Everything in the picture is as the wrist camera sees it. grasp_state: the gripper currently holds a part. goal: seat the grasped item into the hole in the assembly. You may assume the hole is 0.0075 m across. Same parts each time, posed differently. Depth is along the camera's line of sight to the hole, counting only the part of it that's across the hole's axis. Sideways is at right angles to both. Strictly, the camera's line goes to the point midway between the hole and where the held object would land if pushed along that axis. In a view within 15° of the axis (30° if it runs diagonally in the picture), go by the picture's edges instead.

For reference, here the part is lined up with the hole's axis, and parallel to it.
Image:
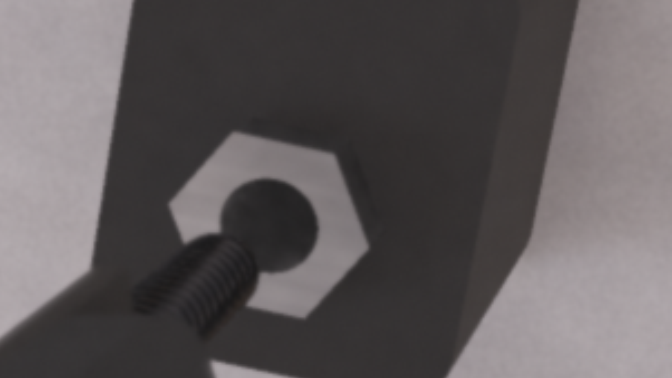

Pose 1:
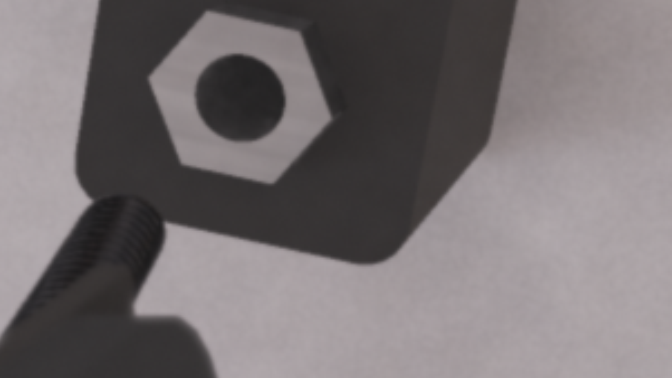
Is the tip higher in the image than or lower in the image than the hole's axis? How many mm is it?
lower, 3.5 mm

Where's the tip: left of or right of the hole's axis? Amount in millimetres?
right, 0.3 mm

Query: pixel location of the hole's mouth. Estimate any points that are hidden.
(240, 98)

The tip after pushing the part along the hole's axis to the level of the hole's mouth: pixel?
(247, 140)

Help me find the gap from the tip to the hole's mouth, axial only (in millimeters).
24.6 mm

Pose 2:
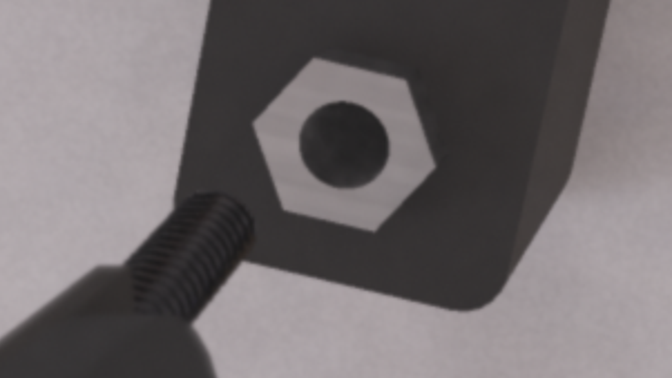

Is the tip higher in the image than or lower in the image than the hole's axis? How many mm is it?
higher, 0.4 mm

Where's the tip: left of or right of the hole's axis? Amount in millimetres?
left, 2.0 mm

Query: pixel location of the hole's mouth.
(344, 145)

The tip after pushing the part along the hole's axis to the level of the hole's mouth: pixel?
(319, 140)

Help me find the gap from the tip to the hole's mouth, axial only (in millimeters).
23.2 mm

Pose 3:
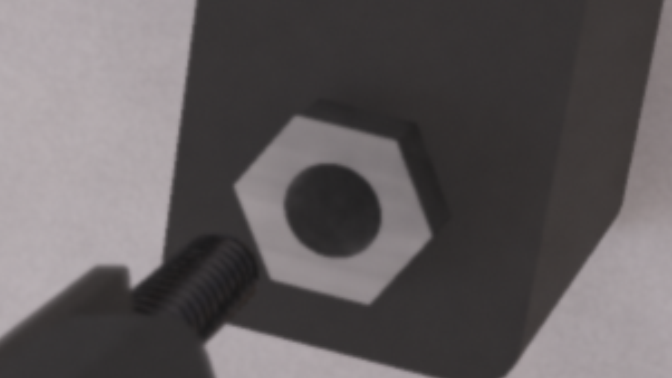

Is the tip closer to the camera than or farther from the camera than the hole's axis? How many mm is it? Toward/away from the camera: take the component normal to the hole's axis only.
farther, 4.6 mm

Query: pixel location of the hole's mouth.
(332, 211)

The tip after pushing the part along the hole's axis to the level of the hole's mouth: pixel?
(271, 227)

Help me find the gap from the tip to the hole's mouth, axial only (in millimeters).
8.4 mm

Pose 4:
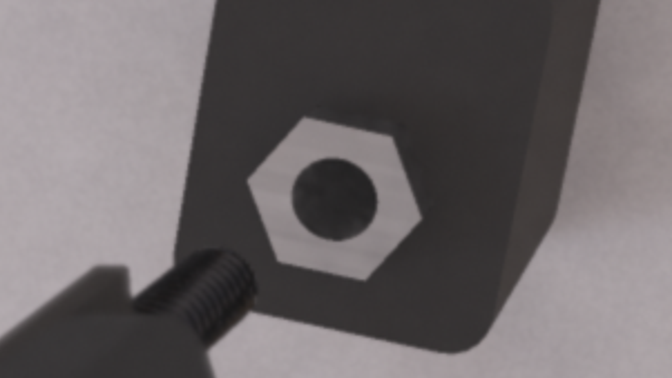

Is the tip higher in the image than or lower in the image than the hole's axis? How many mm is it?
higher, 2.7 mm

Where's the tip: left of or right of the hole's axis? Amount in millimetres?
right, 0.9 mm

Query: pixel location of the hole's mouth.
(334, 199)

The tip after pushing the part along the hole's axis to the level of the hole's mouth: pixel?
(343, 169)

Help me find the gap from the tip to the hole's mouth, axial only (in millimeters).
29.7 mm

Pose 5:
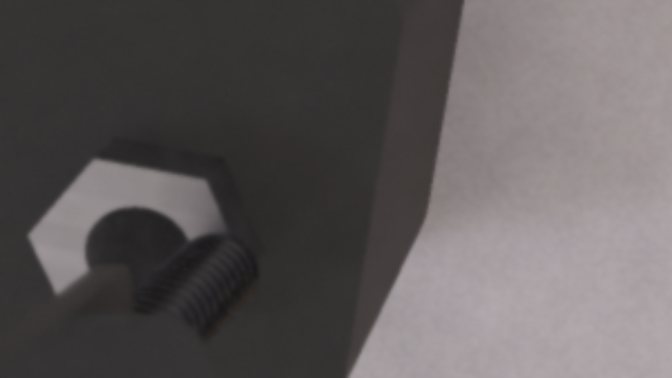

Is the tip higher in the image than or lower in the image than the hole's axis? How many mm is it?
lower, 0.4 mm

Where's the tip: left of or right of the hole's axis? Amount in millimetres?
right, 6.2 mm

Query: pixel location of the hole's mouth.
(138, 255)

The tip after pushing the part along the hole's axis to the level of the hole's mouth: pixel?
(228, 258)

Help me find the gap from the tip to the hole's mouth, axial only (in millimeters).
2.1 mm

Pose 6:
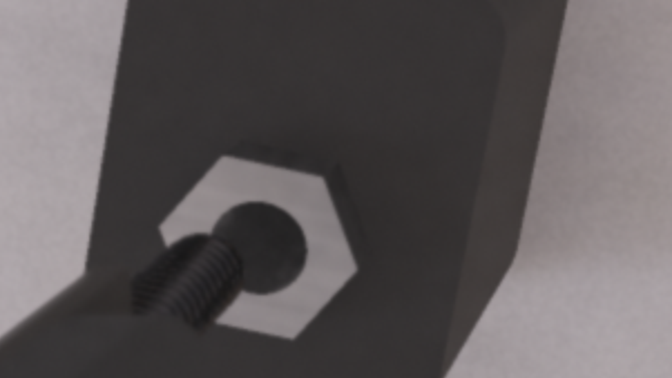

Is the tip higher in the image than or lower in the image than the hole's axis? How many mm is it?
higher, 2.2 mm

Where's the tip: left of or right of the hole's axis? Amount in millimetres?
right, 0.3 mm

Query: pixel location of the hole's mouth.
(258, 248)

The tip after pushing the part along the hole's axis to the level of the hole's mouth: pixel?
(260, 220)

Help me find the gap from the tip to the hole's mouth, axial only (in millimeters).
11.9 mm

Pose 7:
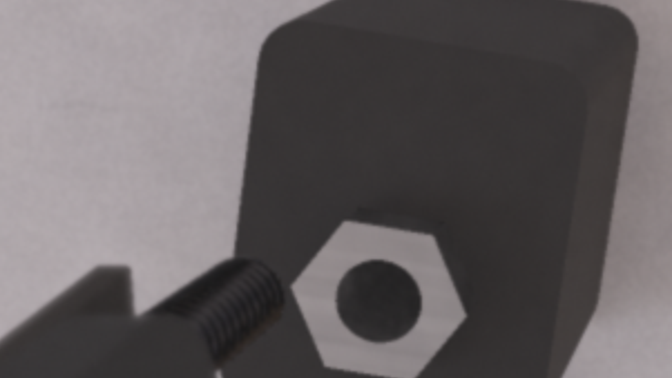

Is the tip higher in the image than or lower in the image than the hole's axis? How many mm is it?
higher, 9.7 mm

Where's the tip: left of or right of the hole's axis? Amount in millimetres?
left, 1.0 mm

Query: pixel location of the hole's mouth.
(378, 301)

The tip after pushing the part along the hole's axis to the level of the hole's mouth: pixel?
(362, 192)

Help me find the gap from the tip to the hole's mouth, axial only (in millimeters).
28.4 mm
